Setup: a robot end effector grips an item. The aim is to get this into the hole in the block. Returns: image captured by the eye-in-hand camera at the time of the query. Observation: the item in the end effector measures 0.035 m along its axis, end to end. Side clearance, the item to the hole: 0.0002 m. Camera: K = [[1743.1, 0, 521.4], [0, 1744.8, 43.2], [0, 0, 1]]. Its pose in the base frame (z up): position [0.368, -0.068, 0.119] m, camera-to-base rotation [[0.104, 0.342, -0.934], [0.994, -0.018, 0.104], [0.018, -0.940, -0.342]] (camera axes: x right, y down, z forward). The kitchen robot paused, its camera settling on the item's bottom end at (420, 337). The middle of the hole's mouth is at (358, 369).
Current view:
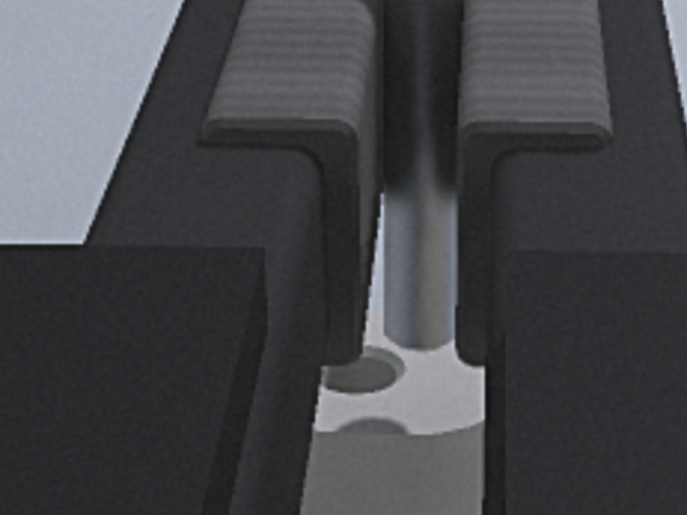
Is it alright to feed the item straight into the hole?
Not yet. Swing the item's top 2.1° away from the camera, pivoting on its tip. Shift the item 5.1 mm left and 6.2 mm away from the camera. Then push it straight in.
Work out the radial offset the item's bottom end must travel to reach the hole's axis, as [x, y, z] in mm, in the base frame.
[-6.3, -4.9, 0.0]
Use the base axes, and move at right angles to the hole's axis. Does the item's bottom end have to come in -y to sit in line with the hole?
Yes
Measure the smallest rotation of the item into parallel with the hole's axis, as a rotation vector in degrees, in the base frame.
[1, -2, 0]
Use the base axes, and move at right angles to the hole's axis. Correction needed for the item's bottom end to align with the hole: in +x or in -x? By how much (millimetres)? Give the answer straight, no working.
-x, 6.3 mm
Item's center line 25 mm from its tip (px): (424, 42)
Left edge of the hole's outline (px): (319, 370)
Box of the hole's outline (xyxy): [319, 349, 397, 389]
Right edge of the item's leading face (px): (449, 336)
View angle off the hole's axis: 59.5°
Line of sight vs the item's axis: 58.4°
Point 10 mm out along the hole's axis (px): (356, 260)
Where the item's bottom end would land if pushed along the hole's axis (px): (421, 407)
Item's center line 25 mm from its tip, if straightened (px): (420, 37)
